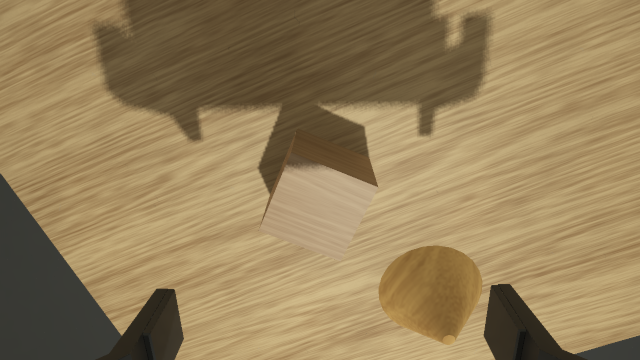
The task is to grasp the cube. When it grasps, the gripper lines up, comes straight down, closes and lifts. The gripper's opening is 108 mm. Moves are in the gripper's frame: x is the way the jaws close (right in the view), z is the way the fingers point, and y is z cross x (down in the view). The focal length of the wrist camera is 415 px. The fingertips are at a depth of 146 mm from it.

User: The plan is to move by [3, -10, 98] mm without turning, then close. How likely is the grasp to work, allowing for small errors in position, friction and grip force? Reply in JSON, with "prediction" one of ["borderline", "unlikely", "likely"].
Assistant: {"prediction": "likely"}

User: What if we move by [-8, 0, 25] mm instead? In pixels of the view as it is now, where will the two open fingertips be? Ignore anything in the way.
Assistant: [179, 274] and [443, 270]

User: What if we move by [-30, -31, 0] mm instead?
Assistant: [75, 239] and [404, 234]

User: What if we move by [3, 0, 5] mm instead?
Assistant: [192, 304] and [489, 300]
